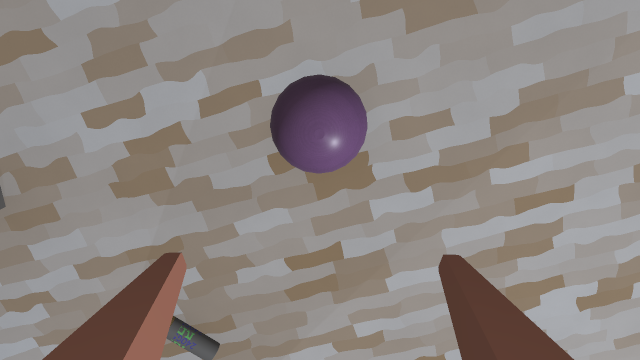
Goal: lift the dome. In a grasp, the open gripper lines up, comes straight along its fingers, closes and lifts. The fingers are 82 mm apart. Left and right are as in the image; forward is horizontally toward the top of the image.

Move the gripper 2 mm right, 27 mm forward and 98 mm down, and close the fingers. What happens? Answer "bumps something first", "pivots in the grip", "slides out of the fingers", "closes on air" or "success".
success

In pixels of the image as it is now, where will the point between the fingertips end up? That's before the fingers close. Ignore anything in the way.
[318, 126]

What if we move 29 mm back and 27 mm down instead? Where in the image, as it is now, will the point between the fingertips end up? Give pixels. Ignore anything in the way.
[314, 284]

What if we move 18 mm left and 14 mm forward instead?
[254, 219]
